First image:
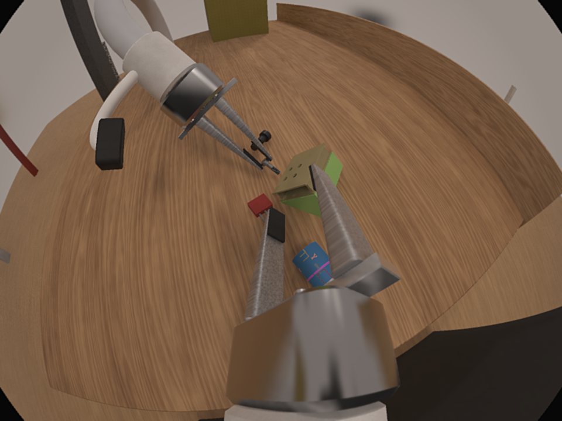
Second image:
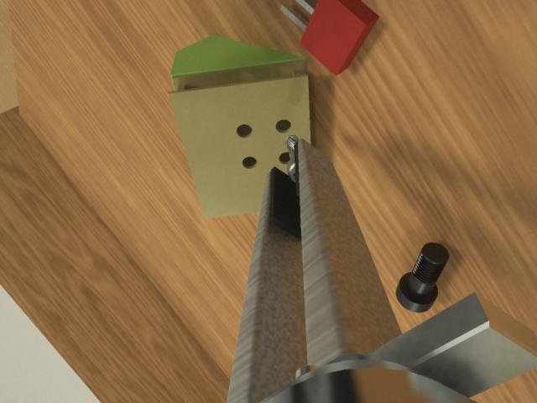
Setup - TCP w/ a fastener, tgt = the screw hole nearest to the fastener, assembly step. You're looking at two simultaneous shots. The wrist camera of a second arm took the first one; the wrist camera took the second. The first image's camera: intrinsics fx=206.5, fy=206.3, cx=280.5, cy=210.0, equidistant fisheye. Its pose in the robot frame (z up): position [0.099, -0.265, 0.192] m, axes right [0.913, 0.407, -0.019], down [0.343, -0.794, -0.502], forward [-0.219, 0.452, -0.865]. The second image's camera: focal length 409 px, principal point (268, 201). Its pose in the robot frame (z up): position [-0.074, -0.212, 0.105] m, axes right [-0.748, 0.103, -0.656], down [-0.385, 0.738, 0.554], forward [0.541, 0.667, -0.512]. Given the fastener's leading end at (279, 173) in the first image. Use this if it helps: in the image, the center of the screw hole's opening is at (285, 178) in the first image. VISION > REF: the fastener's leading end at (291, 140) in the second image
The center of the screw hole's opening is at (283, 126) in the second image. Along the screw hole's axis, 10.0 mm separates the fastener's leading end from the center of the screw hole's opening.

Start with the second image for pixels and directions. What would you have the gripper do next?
Swing the fastener's tail end 4° to the left and 4° further from the camera, pivoting on its tip. Move the fastener 2.4 mm to the left and 1.7 mm nearer to the camera. Then guide it straight in.
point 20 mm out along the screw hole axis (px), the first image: (274, 168)
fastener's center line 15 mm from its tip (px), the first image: (270, 166)
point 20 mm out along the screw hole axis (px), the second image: (287, 152)
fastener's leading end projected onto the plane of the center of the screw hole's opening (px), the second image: (289, 128)
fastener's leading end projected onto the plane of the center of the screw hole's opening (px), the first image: (284, 178)
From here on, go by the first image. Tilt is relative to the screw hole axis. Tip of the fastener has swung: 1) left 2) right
2
